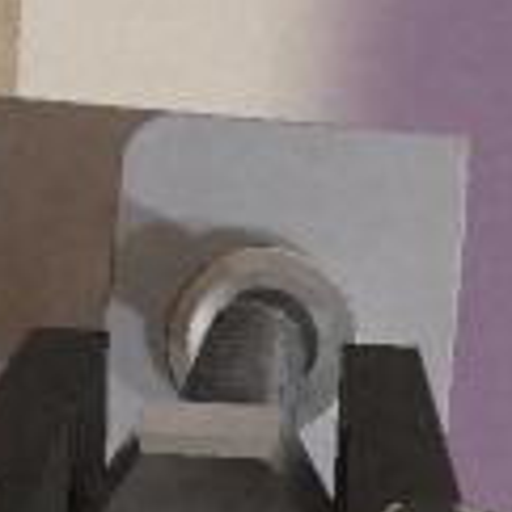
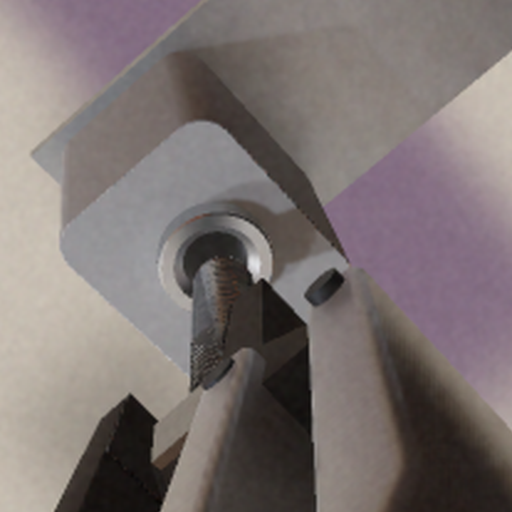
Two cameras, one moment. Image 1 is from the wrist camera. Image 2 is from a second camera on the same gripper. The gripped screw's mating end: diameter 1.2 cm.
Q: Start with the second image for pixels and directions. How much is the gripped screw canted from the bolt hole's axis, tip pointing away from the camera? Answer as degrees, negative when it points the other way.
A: 8

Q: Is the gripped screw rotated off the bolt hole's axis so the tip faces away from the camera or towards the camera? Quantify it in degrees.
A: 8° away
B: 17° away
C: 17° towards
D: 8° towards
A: A

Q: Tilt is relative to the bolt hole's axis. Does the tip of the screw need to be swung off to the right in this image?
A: No.

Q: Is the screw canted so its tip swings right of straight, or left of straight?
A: Right
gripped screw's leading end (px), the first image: (252, 351)
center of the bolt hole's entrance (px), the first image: (261, 343)
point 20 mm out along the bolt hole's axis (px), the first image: (255, 352)
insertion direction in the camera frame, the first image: [0.02, 0.01, 1.00]
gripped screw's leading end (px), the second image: (223, 284)
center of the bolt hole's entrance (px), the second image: (217, 266)
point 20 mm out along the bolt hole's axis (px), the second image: (229, 314)
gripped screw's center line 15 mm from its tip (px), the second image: (224, 313)
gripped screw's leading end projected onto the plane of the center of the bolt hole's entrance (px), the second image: (218, 262)
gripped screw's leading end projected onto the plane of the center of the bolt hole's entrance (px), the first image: (255, 347)
